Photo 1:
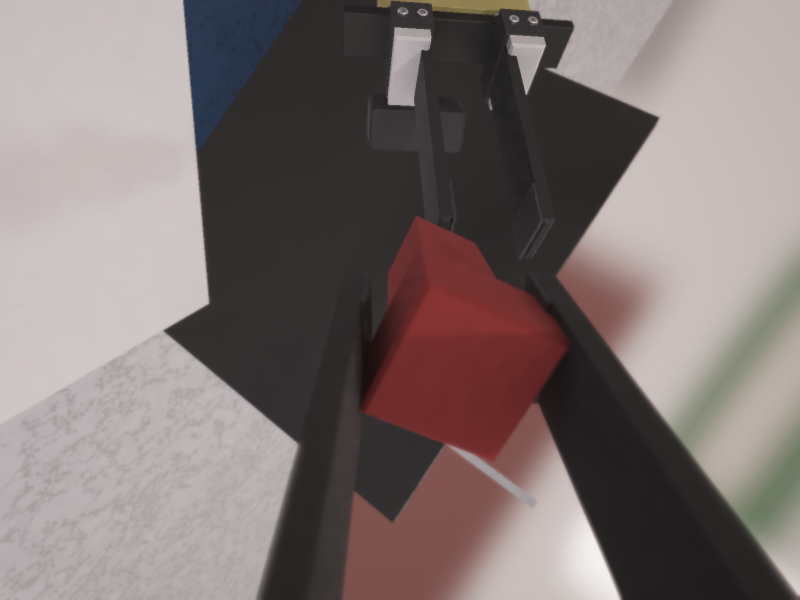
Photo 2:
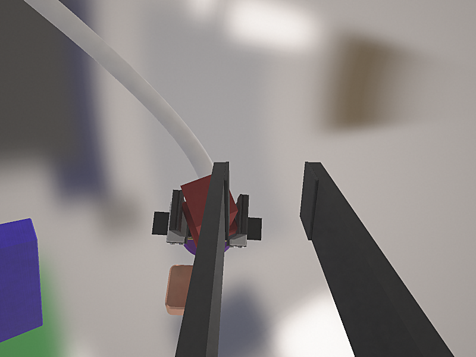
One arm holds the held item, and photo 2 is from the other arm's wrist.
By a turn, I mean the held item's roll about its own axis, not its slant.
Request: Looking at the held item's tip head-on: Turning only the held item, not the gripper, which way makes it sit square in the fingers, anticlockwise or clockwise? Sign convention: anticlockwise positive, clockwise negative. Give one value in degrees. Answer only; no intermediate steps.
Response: -25.2

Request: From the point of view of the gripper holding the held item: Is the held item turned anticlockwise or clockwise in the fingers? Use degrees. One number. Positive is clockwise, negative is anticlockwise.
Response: 25.2

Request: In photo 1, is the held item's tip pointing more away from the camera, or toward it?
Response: Away

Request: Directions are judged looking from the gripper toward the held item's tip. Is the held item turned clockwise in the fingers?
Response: Yes
